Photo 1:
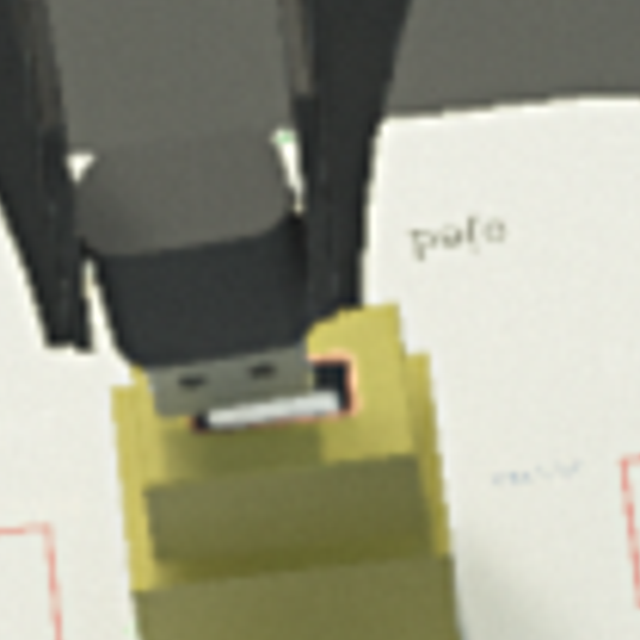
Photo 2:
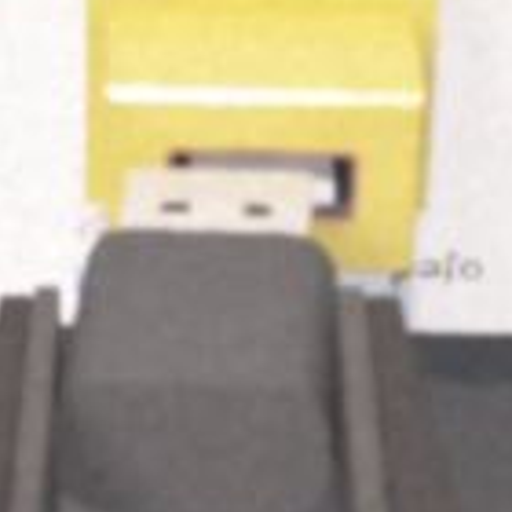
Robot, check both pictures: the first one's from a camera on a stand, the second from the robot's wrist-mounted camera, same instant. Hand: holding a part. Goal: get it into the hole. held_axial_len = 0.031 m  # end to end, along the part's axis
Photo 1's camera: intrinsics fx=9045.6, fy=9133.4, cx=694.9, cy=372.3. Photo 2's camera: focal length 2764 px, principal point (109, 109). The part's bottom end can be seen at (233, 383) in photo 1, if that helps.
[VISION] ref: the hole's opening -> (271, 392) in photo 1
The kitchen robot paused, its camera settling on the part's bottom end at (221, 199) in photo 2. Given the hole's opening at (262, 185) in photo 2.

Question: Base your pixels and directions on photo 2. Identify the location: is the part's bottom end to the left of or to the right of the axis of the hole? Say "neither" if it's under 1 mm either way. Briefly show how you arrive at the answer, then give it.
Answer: Tip at (221, 199), hole at (262, 185)
Gap along the axis ≈ 2.2 mm
Pushed straight in, it lands at (220, 184)
Its miss has a component of 41.5 px to the left
Scale that way ≈ 15.0 px/mm
Offset = 41.5 / 15.0 = 2.8 mm
Final answer: left
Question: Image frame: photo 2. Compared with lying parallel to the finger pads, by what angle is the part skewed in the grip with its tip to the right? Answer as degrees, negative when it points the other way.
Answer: 4
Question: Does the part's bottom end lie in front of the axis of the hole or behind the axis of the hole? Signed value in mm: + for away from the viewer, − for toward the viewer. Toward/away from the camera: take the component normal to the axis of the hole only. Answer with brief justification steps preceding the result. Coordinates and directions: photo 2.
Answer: Photo 2: tip at (221, 199), hole at (262, 185)
Photo 1: tip at (233, 383), hole at (271, 392)
Let g be the gap along the axis, d the offset away from photo 2's camera, and s the offset to the right in photo 2
s ≈ -2.8 mm
In photo 2 it looks 0.8 mm out along the axis: 0.46 g + 0.89 d + 0.01 s = 0.8
In photo 1 it looks 1.0 mm out along the axis: 0.45 g - 0.89 d + 0.04 s = 1.0
Solving: g = 2.1 mm, d = -0.2 mm
Final answer: -0.2
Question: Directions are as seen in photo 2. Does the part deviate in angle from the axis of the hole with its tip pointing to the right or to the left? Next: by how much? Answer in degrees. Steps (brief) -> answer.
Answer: Tip at (221, 199)
30 mm back along its center line: (191, 444)
If it were straight, that would be at (224, 447)
The difference has a component of 33.0 px to the left
At about 17.77 px/mm, that's 33.0 / 17.77 = 1.9 mm
Its back end leans asin(1.9 / 30) = 4° that way, so its tip points to the right
Final answer: 4° right
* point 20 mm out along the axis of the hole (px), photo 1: (256, 269)
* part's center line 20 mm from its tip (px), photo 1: (200, 260)
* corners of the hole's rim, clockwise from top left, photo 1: (187, 374), (348, 355), (355, 411), (193, 430)
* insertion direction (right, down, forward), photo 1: [0.01, 0.45, 0.89]
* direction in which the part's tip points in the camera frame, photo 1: [0.07, 0.45, 0.89]
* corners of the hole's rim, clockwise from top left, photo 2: (171, 152), (355, 155), (352, 219), (169, 215)
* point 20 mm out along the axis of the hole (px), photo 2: (269, 338)
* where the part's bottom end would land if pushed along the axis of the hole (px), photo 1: (234, 396)
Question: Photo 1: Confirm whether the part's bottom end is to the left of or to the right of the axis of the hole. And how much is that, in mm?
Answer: 2.8 mm left
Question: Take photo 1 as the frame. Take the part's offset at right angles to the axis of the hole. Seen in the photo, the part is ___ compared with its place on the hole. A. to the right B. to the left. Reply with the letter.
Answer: B
